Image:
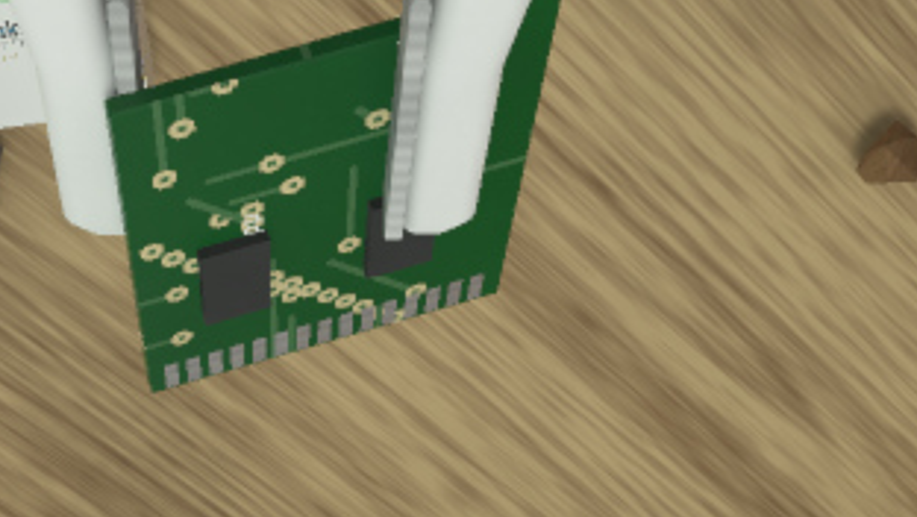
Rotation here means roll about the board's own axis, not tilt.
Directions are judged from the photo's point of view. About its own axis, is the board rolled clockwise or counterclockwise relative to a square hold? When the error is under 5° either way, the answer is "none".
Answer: Counterclockwise
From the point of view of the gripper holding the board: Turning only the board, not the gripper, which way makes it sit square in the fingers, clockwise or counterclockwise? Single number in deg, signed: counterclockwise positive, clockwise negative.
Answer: -18
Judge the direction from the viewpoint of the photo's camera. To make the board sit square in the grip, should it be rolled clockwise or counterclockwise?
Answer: Clockwise
